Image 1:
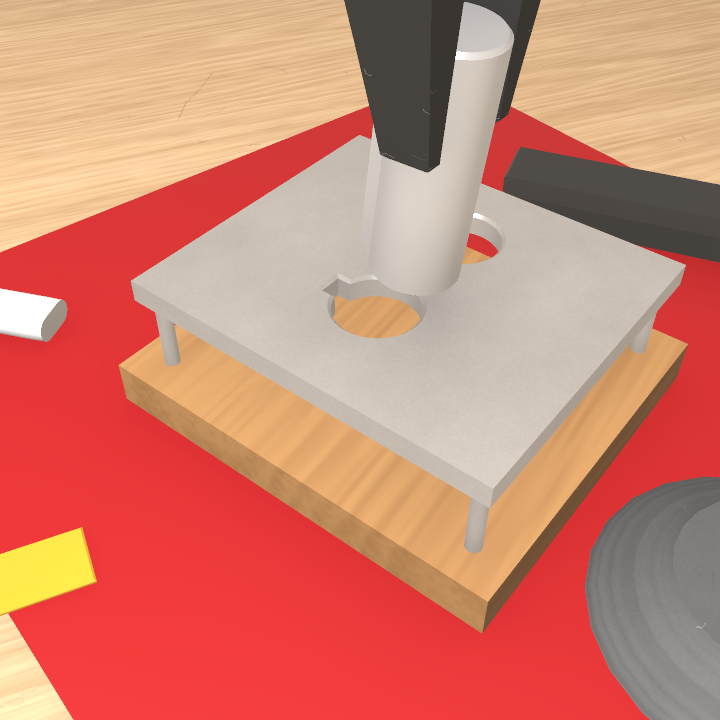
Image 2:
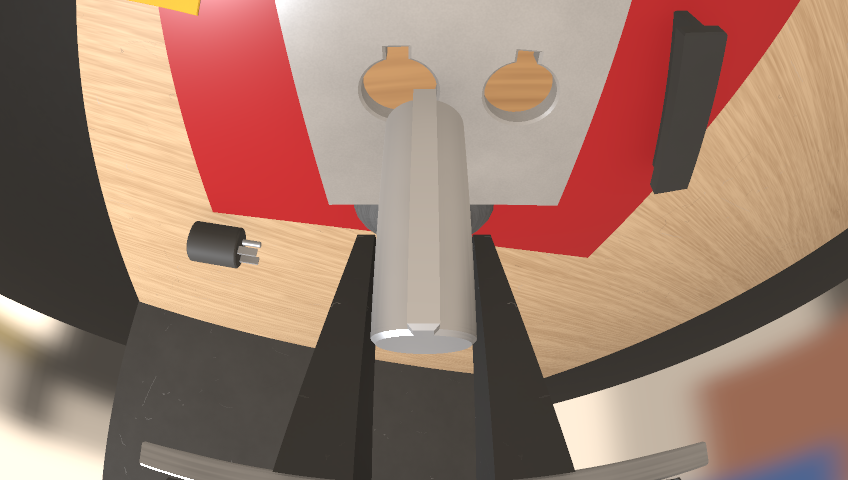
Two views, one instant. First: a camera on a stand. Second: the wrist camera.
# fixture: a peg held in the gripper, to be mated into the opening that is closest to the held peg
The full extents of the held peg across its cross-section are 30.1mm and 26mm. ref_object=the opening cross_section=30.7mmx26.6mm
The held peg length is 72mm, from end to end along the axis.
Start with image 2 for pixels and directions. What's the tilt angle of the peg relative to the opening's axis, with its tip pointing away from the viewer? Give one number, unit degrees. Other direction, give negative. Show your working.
Tip at (424, 125)
50 mm back along its center line: (424, 263)
If it were straight, that would be at (424, 252)
The difference has a component of 11.5 px away from the viewer
At about 2.01 px/mm, that's 11.5 / 2.01 = 5.7 mm
Its rear end leans asin(5.7 / 50) = 7° that way, so its tip points toward the viewer
=> -7
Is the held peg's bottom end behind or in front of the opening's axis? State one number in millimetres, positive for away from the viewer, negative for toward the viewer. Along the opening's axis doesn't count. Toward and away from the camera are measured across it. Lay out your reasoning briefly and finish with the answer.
Image 2: tip at (424, 125), opening at (398, 92)
Image 1: tip at (414, 267), opening at (376, 305)
Let g be the gap along the axis, d the offset away from image 2's camera, and s the offset to the right in image 2
s ≈ 9.2 mm
In image 2 it looks 10.5 mm out along the axis: 0.56 g + 0.83 d - 0.05 s = 10.5
In image 1 it looks 10.9 mm out along the axis: 0.77 g - 0.41 d + 0.49 s = 10.9
Solving: g = 11.3 mm, d = 5.6 mm
=> 5.6
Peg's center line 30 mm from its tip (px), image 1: (429, 179)
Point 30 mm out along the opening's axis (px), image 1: (378, 217)
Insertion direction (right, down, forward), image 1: [0.00, 0.73, 0.69]
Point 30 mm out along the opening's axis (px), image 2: (393, 149)
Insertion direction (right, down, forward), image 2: [0.00, -0.83, 0.56]
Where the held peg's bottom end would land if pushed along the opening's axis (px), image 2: (424, 105)
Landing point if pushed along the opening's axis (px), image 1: (412, 298)
